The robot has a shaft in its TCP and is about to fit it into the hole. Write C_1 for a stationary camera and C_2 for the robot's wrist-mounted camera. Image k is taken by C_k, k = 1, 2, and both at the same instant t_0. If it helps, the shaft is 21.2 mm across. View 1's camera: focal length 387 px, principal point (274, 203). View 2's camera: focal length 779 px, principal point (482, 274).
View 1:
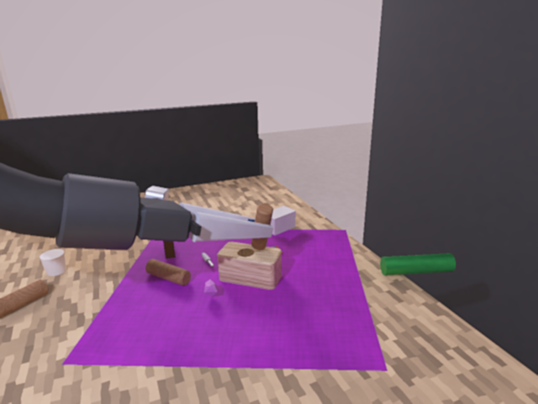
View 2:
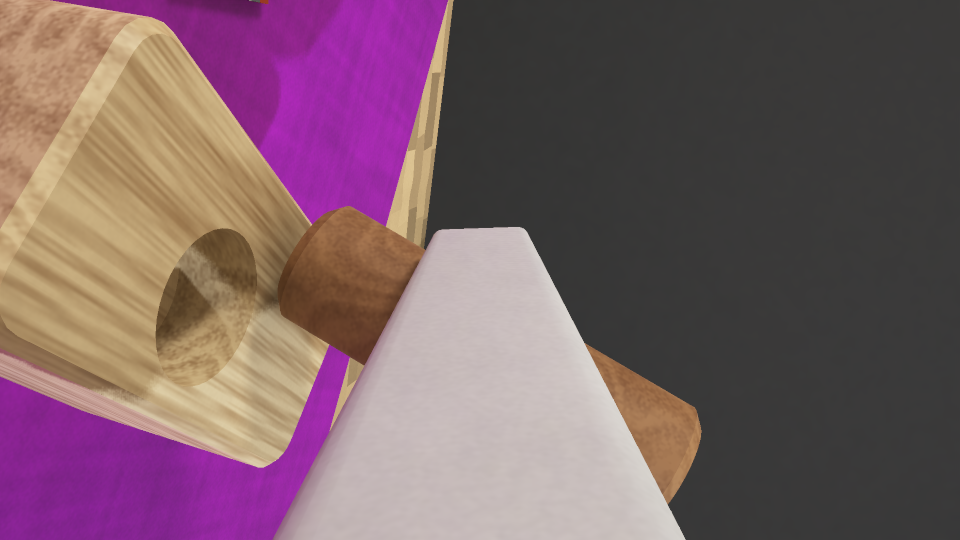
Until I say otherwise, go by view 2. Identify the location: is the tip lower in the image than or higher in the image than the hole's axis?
Higher
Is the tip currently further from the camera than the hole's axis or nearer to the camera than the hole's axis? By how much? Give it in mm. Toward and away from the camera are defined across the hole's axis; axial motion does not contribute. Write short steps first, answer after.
View 2: tip at (308, 255), hole at (210, 307)
View 1: tip at (258, 245), hole at (245, 252)
Let g be the gap along the axis, d the offset away from view 2's camera, and s the offset downward in view 2
s ≈ -11.4 mm
In view 2 it looks 12.2 mm out along the axis: 0.85 g + 0.53 d + 0.03 s = 12.2
In view 1 it looks 17.9 mm across the axis (right is positive): 0.99 d - 0.11 s = 17.9
Solving: g = 4.3 mm, d = 16.8 mm
Answer: 16.8 mm further
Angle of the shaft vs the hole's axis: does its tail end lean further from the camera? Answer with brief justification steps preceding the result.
If it were straight, the shaft would be seen about 63° from end-on
It's seen about 74° from end-on
Its tail end leans 74 - 63 = 11° further from the camera, so its tip points nearer to the camera
Answer: Yes
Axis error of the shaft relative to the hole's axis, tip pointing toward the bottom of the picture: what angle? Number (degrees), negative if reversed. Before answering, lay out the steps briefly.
Tip at (308, 255)
50 mm back along its center line: (571, 412)
If it were straight, that would be at (605, 327)
The difference has a component of 90.9 px toward the bottom of the picture
At about 6.48 px/mm, that's 90.9 / 6.48 = 14.0 mm
Its tail end leans asin(14.0 / 50) = 16° that way, so its tip points toward the top of the picture
Answer: -16
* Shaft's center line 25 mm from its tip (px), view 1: (260, 232)
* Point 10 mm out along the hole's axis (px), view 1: (245, 246)
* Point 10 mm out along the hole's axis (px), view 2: (271, 323)
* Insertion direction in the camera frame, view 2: [-0.94, -0.22, 0.24]
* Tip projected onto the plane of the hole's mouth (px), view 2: (285, 250)
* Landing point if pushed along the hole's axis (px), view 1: (258, 248)
